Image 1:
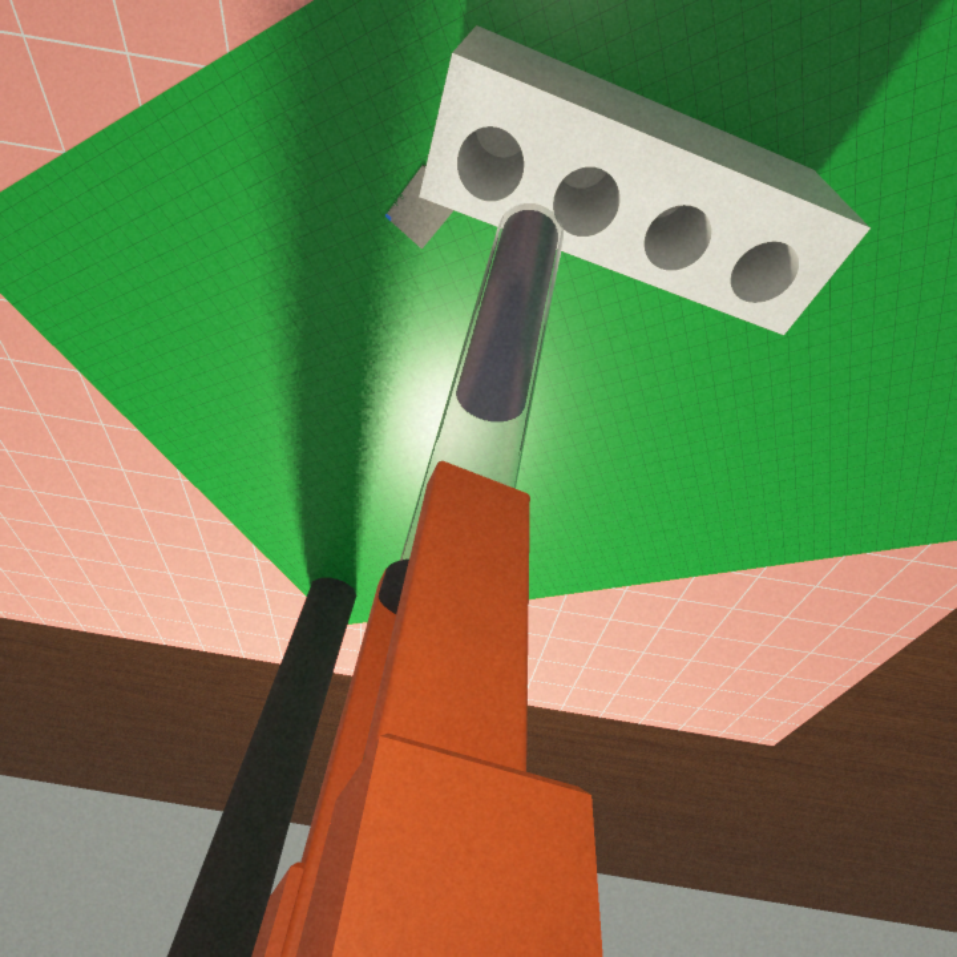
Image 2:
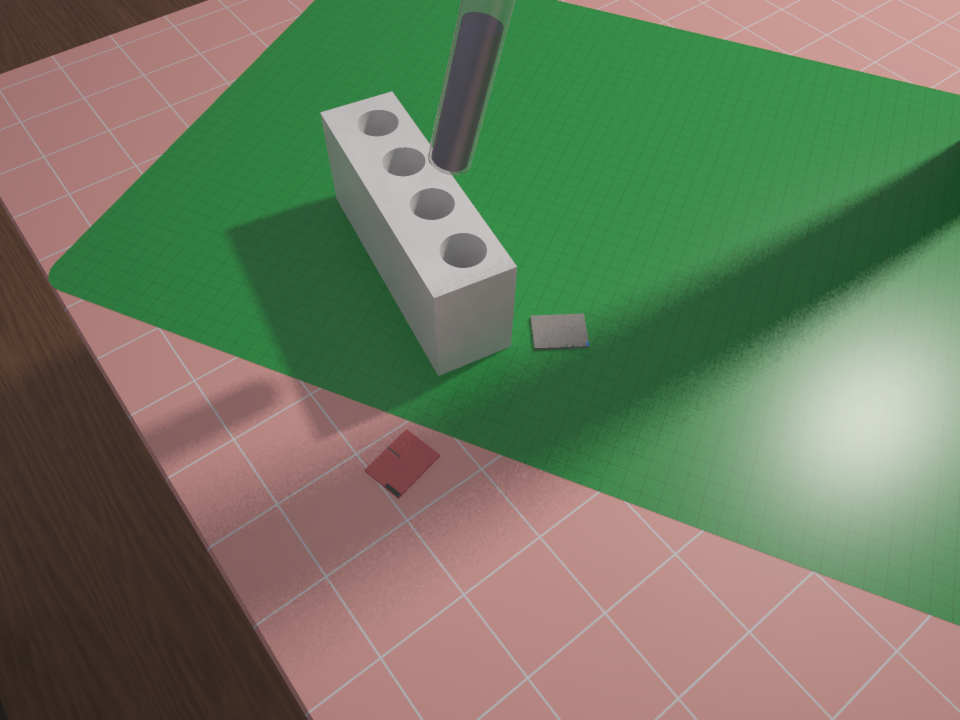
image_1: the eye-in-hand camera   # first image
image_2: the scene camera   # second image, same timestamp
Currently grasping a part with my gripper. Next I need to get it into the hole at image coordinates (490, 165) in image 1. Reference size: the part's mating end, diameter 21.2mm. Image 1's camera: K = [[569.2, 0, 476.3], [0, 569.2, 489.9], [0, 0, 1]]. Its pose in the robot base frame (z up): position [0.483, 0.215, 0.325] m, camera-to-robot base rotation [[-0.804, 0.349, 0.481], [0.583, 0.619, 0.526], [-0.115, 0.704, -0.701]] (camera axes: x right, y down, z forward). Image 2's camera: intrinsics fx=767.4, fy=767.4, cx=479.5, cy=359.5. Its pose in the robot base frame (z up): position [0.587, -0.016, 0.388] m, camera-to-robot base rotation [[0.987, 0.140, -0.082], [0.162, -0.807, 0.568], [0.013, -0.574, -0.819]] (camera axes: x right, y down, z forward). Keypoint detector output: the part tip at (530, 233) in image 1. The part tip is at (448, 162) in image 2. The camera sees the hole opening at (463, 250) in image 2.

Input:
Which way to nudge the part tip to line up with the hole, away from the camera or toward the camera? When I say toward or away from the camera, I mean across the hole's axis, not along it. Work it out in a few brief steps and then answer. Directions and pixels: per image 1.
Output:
Image 1: tip at (530, 233), hole at (490, 165)
Image 2: tip at (448, 162), hole at (463, 250)
Let g be the gap along the axis, d the offset away from image 1's camera, and s the offset to the right in image 1
s ≈ 18.3 mm
In image 1 it looks 13.2 mm out along the axis: 0.28 g + 0.95 d - 0.13 s = 13.2
In image 2 it looks 41.9 mm out along the axis: 0.68 g + 0.4 d + 0.61 s = 41.9
Solving: g = 43.0 mm, d = 3.7 mm
Answer: toward

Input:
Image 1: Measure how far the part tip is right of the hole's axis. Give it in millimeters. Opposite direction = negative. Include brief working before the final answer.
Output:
Tip at (530, 233), hole at (490, 165)
Gap along the axis ≈ 42.6 mm
Pushed straight in, it lands at (536, 188)
Its miss has a component of 49.9 px right
Scale that way ≈ 2.72 px/mm
Offset = 49.9 / 2.72 = 18.3 mm
Answer: 18.3

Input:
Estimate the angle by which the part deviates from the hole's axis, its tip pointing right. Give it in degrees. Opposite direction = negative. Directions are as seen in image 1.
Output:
2

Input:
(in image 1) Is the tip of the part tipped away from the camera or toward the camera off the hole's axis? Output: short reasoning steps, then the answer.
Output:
If it were straight, the part would be seen about 21° from end-on
It's seen about 34° from end-on
Its rear end leans 34 - 21 = 13° away from the camera, so its tip points toward the camera
Answer: toward

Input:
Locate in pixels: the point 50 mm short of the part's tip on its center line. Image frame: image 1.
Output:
(504, 343)

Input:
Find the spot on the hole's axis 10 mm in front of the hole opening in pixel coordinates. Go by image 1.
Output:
(487, 174)

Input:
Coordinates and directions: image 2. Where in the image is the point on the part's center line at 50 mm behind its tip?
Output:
(471, 68)

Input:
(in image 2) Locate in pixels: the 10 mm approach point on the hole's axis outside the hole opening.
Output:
(463, 236)

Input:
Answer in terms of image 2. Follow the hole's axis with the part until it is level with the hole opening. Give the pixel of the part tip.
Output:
(450, 225)

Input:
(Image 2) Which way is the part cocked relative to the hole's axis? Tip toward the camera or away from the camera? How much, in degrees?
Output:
toward, 5 degrees

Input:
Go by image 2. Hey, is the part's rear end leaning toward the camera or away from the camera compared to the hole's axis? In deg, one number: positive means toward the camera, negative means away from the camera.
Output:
-5
